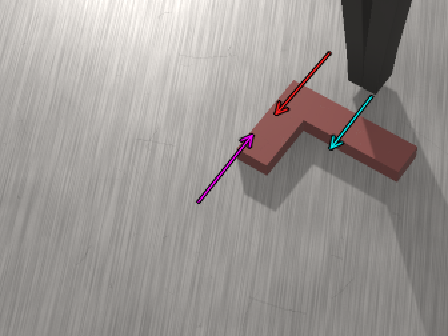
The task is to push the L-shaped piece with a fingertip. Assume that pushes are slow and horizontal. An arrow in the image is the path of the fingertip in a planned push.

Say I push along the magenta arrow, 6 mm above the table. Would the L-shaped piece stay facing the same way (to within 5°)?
No
